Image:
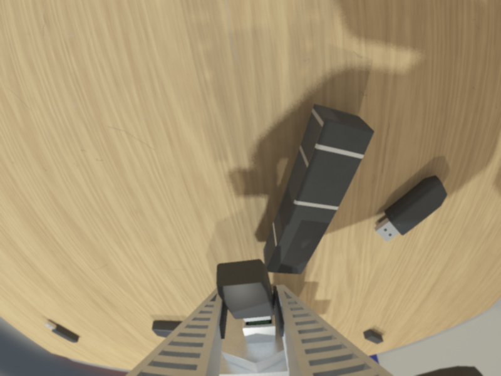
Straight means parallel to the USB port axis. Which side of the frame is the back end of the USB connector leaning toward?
Left
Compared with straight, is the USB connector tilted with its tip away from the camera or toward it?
It's tilted with its tip away from the camera.
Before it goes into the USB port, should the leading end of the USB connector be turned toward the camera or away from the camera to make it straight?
toward
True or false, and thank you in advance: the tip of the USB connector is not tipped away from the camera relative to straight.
False
